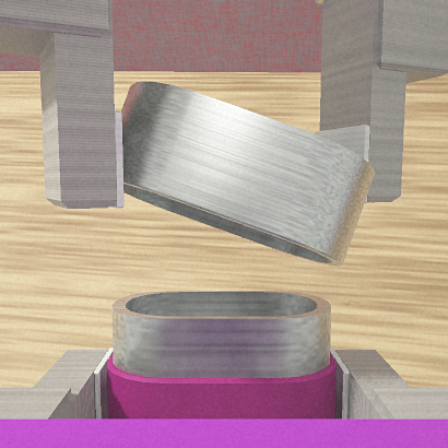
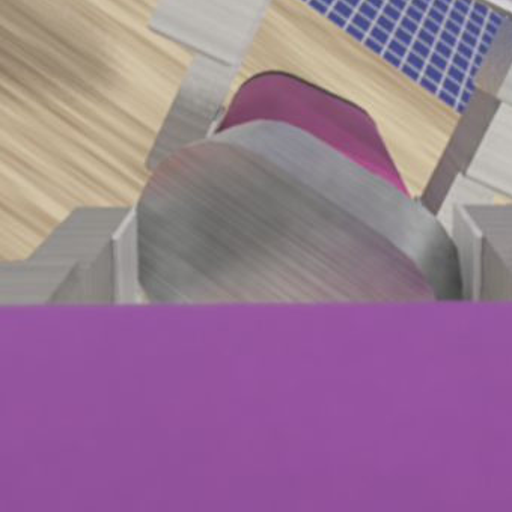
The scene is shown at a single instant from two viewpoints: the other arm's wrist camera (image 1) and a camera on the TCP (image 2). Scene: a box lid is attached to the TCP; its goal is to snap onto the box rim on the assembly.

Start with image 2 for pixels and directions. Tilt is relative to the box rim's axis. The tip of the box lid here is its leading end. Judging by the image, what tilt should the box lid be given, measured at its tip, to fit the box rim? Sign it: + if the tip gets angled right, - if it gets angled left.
-22°

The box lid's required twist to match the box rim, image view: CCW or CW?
CCW

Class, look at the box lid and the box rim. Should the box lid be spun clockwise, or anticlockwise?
anticlockwise

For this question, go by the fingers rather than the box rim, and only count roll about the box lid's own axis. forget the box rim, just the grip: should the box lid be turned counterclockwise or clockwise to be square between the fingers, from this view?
counterclockwise

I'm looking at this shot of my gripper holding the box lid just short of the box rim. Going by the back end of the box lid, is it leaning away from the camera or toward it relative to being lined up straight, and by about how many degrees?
Toward the camera, 2°

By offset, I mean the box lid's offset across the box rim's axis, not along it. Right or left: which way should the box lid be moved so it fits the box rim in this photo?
left

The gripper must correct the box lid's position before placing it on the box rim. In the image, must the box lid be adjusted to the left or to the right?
To the left

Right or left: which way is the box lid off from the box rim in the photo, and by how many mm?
Right, 2.2 mm

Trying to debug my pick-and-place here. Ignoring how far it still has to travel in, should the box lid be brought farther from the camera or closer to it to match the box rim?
Farther

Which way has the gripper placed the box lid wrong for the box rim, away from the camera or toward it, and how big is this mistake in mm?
Toward the camera, 3.3 mm.
